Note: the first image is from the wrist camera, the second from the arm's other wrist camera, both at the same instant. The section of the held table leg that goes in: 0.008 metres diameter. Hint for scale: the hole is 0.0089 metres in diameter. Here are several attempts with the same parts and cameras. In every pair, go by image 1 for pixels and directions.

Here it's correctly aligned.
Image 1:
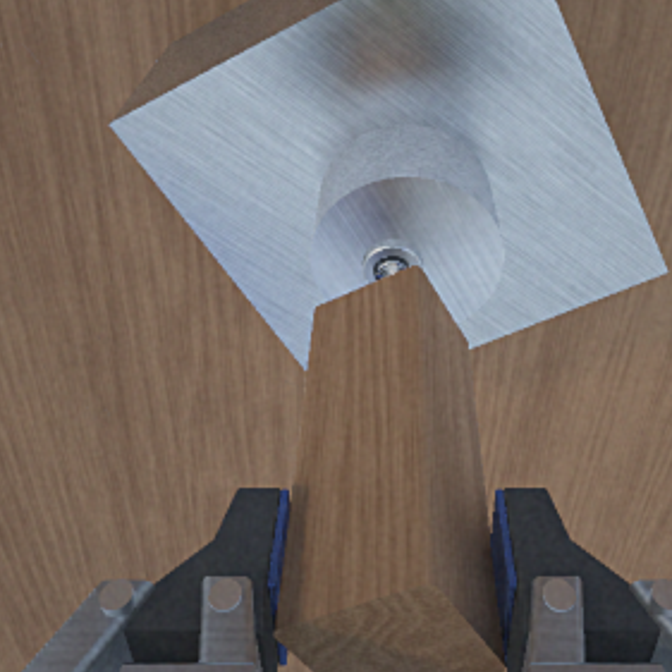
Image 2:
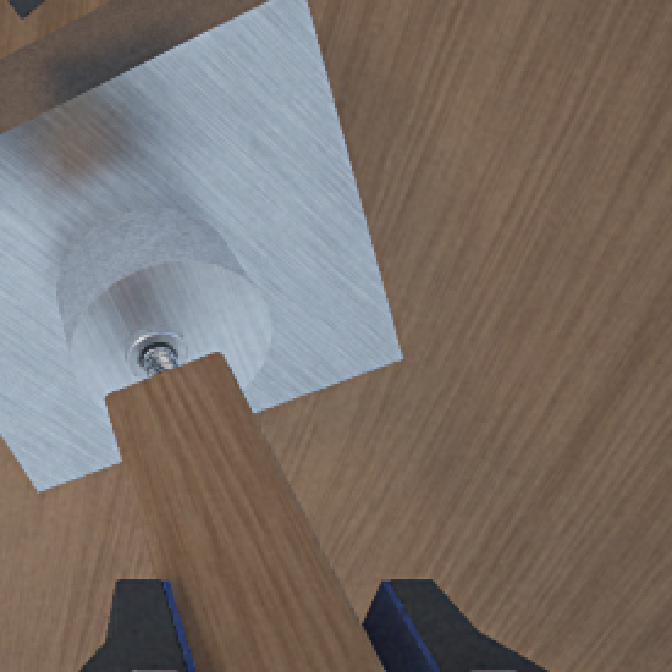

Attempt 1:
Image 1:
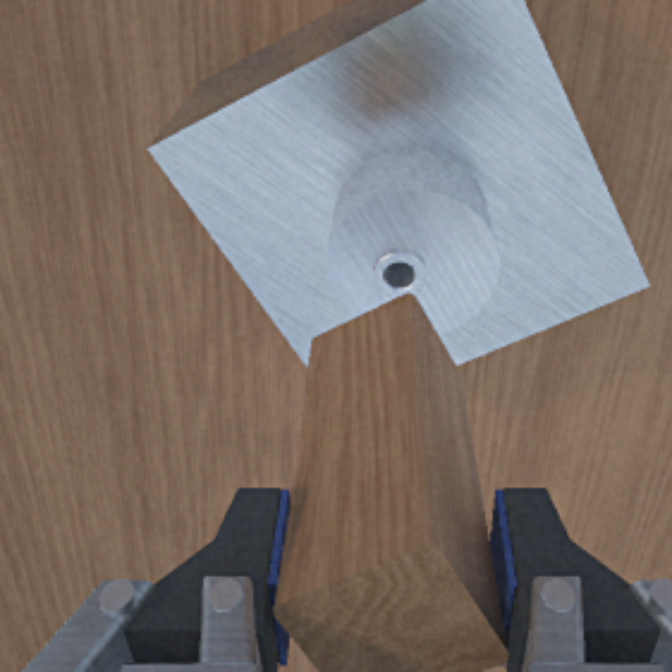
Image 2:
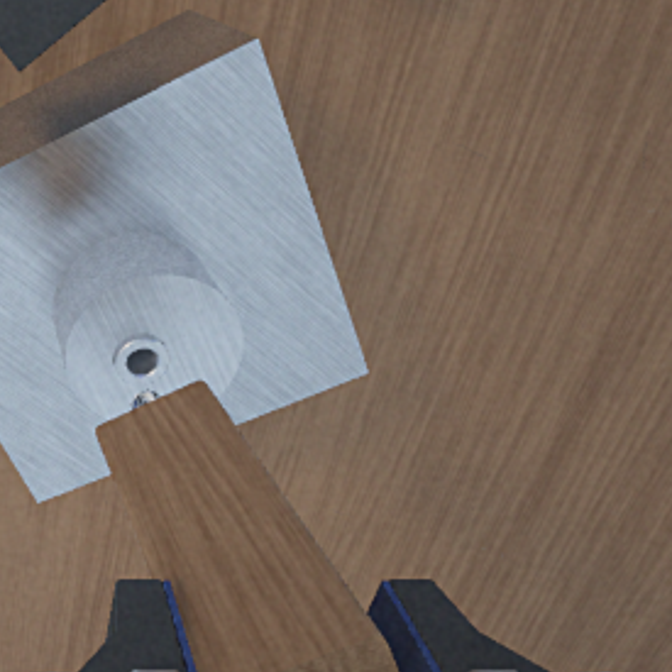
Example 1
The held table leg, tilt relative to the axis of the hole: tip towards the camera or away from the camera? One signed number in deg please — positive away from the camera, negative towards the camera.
+5.9

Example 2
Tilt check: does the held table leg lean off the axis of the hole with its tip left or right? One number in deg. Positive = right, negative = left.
-1.1

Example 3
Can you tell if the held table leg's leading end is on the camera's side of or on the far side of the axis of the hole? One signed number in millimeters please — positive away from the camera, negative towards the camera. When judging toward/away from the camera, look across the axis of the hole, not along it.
0
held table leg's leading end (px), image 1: (386, 315)
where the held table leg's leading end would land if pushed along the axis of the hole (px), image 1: (386, 275)

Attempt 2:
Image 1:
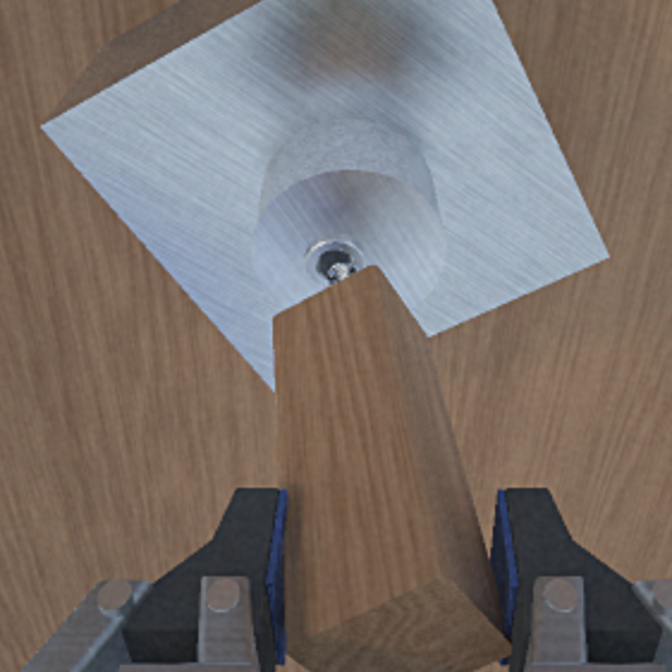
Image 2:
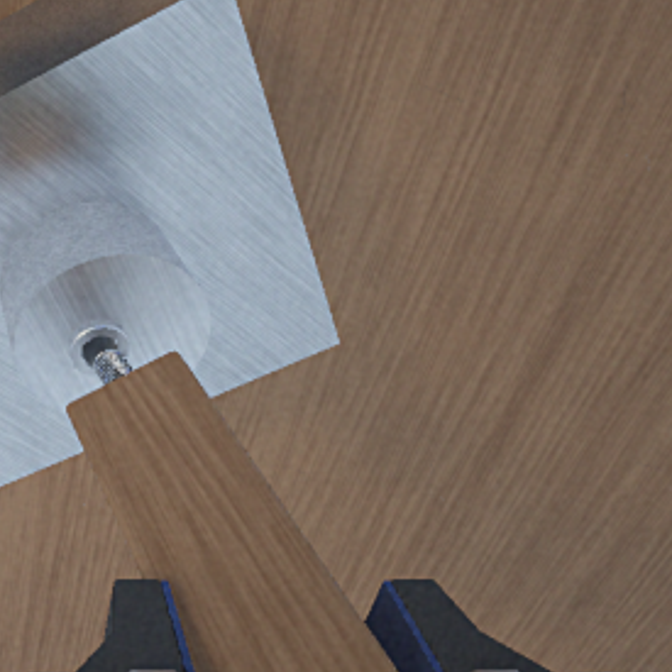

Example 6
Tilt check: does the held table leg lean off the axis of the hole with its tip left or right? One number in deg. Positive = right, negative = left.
-5.1

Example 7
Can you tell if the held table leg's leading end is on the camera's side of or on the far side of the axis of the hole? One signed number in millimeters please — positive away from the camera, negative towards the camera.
+1
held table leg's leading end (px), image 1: (342, 274)
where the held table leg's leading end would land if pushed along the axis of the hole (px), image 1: (342, 269)
